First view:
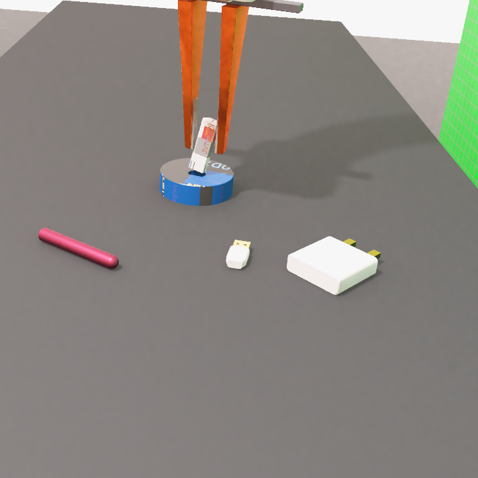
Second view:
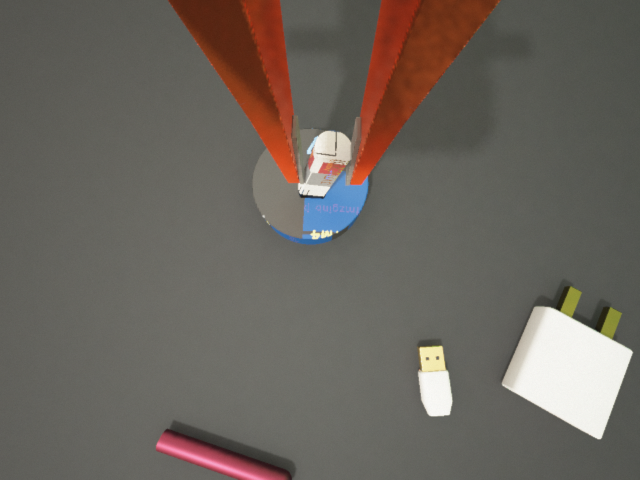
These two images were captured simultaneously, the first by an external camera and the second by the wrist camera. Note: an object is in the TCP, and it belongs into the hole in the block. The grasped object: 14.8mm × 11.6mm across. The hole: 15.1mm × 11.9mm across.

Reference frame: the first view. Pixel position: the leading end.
[197, 168]
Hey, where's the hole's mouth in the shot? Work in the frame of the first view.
[196, 173]
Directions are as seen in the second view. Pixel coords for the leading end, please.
[312, 187]
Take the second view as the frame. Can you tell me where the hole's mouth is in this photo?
[312, 190]
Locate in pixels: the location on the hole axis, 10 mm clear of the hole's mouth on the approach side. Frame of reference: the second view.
[311, 183]
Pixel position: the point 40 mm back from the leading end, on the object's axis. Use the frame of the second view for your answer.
[331, 153]
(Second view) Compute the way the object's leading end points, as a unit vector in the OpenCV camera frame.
[-0.21, 0.16, 0.96]
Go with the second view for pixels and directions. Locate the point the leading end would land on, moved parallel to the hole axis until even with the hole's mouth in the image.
[312, 190]
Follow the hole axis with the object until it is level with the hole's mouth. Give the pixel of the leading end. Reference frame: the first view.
[197, 173]
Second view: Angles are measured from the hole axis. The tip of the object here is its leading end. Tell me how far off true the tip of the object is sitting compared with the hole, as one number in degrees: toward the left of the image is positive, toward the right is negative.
12°
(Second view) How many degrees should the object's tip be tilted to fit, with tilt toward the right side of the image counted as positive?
12°
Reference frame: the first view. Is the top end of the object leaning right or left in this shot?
Right.
